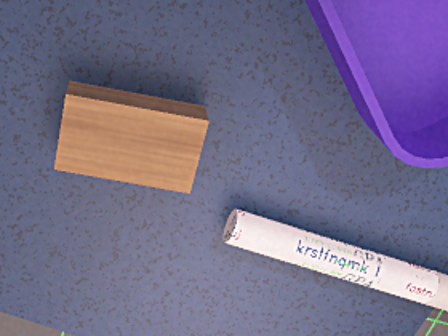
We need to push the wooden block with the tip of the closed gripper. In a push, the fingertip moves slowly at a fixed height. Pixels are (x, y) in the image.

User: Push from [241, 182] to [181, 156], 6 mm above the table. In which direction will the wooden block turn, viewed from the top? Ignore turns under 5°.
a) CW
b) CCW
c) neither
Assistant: c
